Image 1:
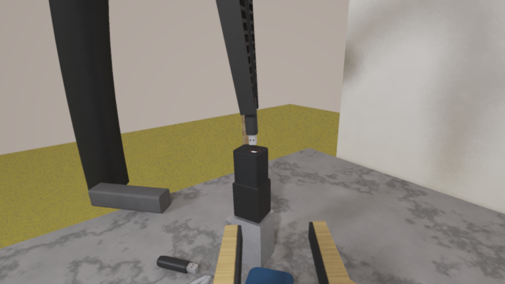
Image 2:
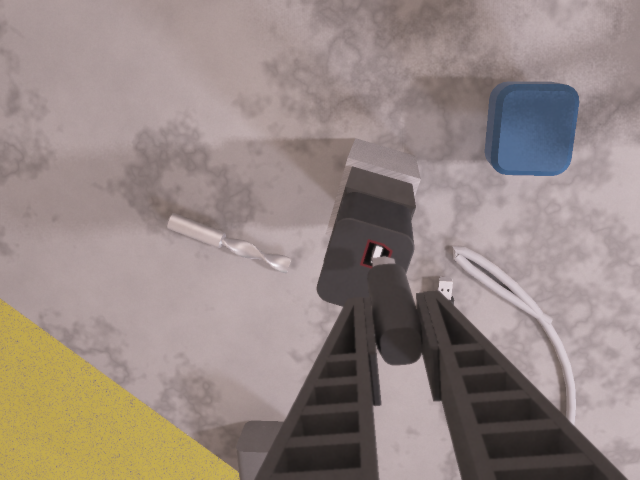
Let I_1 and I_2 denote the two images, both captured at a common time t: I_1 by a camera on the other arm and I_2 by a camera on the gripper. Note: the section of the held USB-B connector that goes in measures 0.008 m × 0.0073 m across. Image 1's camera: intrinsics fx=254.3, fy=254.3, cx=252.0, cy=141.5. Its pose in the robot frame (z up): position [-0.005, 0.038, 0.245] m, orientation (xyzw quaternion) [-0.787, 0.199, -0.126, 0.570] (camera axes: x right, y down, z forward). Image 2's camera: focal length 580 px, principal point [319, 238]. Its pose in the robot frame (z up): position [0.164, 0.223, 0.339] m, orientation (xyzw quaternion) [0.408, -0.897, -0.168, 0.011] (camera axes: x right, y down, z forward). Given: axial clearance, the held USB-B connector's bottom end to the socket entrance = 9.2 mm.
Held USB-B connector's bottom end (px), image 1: [252, 143]
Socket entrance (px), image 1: [254, 150]
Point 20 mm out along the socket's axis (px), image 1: [253, 133]
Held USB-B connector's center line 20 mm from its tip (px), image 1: [251, 126]
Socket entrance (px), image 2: [376, 255]
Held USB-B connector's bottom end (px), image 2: [383, 267]
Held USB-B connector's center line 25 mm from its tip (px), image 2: [390, 299]
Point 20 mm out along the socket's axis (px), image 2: [375, 277]
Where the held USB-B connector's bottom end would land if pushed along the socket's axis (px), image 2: [384, 258]
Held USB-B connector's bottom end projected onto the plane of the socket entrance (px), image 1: [253, 151]
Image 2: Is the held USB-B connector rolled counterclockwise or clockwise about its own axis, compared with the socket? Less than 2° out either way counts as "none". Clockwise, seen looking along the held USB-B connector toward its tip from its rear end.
Counterclockwise
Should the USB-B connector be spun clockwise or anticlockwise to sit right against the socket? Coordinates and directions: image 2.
clockwise
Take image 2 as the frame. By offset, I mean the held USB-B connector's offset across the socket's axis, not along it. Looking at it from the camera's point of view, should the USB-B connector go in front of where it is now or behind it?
front
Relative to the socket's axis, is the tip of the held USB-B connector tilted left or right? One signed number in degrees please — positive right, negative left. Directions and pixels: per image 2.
-5
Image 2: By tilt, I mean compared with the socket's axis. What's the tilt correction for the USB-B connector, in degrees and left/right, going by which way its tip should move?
5° right
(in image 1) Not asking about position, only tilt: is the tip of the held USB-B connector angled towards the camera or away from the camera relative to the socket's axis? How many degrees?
5° away
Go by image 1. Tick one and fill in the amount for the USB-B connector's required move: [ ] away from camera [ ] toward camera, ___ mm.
Away from camera, 2.3 mm
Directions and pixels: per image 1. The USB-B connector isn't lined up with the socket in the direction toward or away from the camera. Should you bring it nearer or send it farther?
Farther
